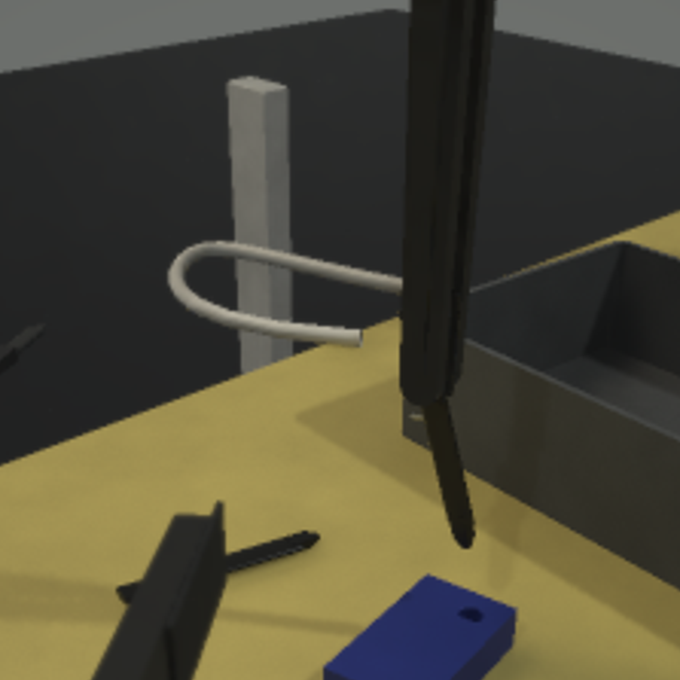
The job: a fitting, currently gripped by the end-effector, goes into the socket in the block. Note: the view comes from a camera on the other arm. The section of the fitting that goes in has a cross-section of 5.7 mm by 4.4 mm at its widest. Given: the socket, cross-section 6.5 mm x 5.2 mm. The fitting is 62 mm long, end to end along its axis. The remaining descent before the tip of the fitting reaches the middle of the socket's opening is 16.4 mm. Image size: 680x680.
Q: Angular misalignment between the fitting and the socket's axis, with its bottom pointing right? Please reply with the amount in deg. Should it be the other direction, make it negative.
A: 16
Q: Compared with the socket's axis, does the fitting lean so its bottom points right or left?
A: Right
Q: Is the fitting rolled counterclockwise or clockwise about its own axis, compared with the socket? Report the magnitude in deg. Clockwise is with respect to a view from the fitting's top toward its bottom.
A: Can't tell exactly from this view: somewhere between 37° clockwise and 16° counterclockwise. I'd look again from closer, or from another side.
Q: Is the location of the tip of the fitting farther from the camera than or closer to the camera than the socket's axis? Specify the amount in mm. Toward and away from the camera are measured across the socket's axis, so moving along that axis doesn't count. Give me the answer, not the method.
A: Farther, 5.8 mm
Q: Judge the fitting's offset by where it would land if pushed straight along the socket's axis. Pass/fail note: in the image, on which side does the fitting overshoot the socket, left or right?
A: Left
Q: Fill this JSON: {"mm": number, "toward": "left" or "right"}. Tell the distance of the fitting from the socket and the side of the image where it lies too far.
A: {"mm": 2.6, "toward": "left"}
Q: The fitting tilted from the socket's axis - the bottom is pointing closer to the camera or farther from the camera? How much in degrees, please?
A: Closer, 5°
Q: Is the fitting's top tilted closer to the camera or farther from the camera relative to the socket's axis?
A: Farther
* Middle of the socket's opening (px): (470,615)
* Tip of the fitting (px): (467,547)
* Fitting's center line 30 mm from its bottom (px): (441,438)
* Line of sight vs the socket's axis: 53°
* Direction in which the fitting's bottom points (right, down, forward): [0.25, 0.83, 0.50]
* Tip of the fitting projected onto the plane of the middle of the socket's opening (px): (462,600)
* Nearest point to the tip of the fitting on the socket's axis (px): (476,561)
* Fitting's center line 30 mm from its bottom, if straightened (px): (476,440)
